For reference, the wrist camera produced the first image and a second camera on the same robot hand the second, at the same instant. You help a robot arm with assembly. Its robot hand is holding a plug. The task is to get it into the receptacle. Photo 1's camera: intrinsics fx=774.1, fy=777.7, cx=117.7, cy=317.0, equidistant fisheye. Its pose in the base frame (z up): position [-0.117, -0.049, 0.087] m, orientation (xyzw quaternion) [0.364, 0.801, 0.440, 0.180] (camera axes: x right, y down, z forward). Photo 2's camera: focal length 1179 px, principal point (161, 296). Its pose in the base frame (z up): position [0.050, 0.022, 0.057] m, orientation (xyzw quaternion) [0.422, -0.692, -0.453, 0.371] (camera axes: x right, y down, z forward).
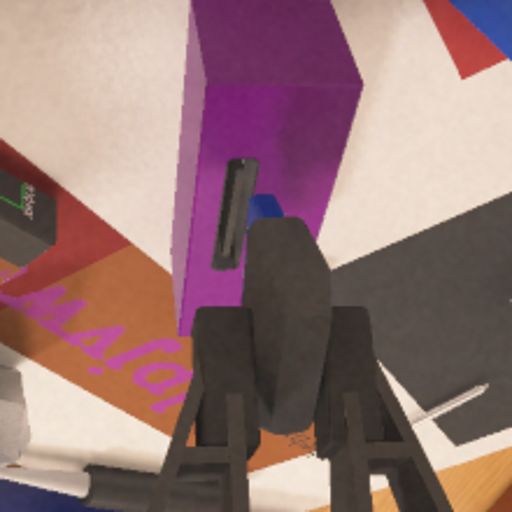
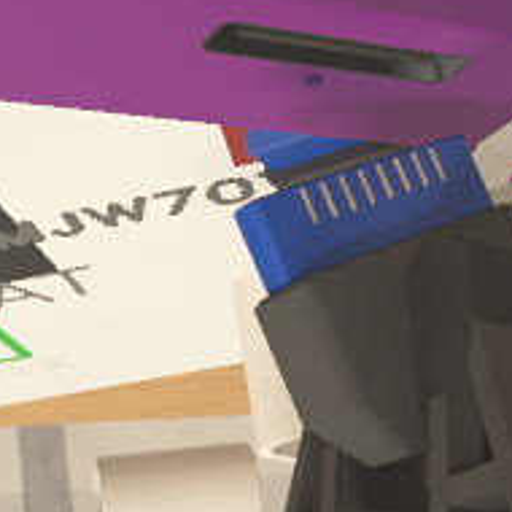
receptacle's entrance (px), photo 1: (233, 218)
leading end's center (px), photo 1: (255, 270)
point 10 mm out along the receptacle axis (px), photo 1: (240, 264)
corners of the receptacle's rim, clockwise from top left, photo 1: (229, 159), (258, 159), (236, 268), (212, 269)
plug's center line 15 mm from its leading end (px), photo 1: (278, 326)
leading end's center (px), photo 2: (352, 171)
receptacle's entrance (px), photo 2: (340, 54)
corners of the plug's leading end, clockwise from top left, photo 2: (228, 214), (251, 198), (465, 131), (438, 147)
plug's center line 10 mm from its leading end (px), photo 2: (393, 263)
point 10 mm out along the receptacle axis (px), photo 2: (358, 144)
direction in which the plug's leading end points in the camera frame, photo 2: [-0.39, -0.92, 0.09]
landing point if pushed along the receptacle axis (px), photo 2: (331, 66)
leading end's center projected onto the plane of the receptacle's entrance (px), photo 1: (246, 216)

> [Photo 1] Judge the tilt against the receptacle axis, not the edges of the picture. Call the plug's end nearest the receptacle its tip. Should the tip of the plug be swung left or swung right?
It should be swung right.

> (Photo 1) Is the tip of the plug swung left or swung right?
It's swung left.

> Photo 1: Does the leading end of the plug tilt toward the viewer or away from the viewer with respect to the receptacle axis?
away

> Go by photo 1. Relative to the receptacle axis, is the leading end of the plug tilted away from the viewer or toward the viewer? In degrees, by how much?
away, 18°

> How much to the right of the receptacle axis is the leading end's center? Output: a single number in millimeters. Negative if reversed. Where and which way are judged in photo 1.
2.3

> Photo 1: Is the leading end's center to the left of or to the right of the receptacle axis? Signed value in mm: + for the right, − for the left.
2.3
